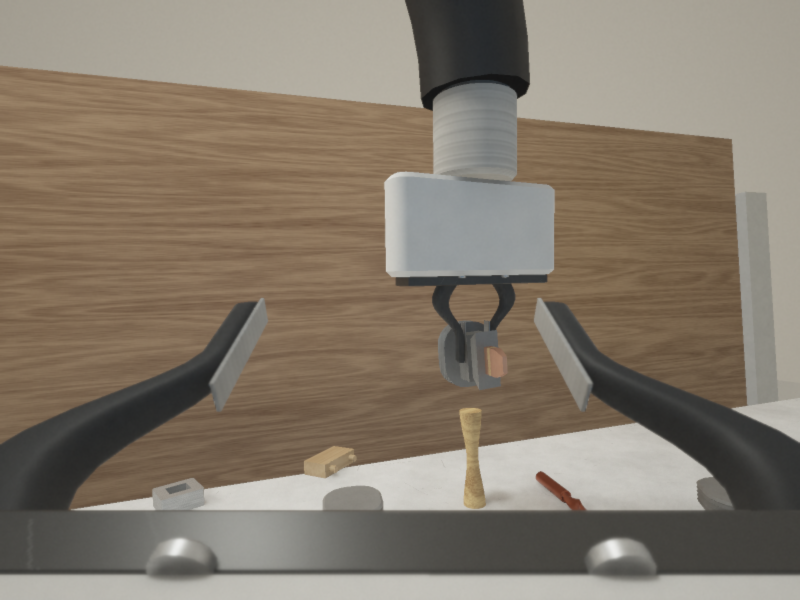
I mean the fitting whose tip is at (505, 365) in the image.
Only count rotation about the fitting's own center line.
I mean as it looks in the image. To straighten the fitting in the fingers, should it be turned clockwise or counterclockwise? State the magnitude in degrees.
clockwise, 4 degrees

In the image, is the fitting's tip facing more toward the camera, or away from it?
toward
